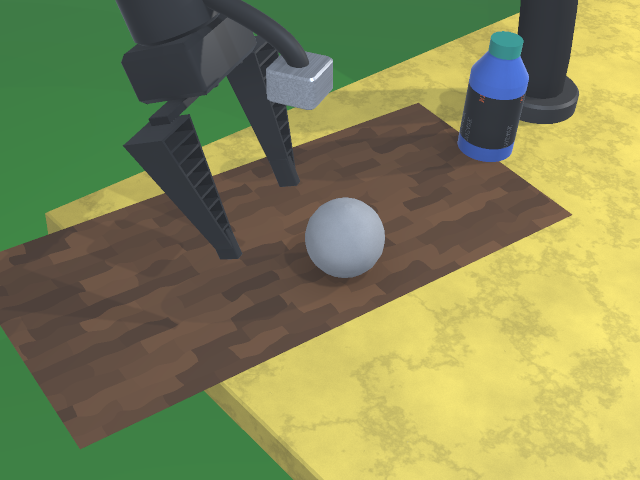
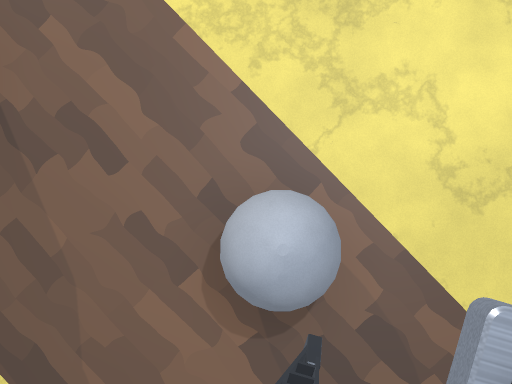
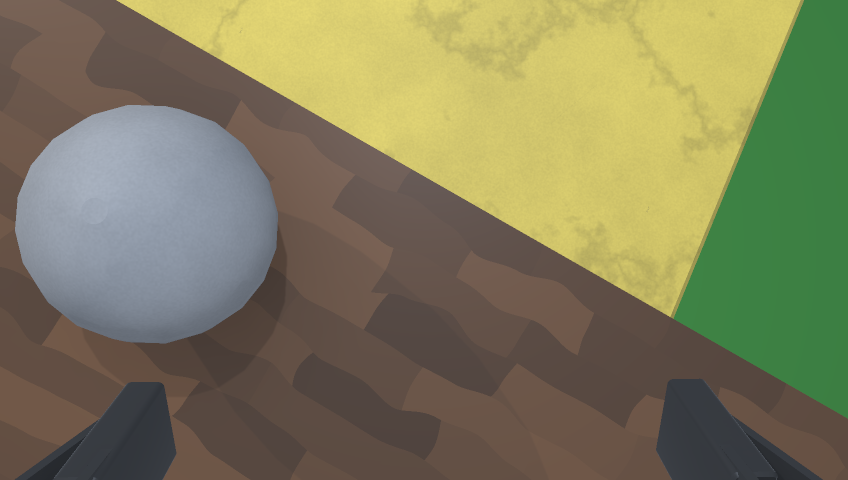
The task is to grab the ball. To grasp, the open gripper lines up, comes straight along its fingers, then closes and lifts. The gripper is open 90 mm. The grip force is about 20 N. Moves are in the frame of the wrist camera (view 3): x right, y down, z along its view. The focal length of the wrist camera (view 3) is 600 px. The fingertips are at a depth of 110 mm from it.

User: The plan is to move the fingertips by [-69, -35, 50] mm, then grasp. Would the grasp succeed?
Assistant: Yes.
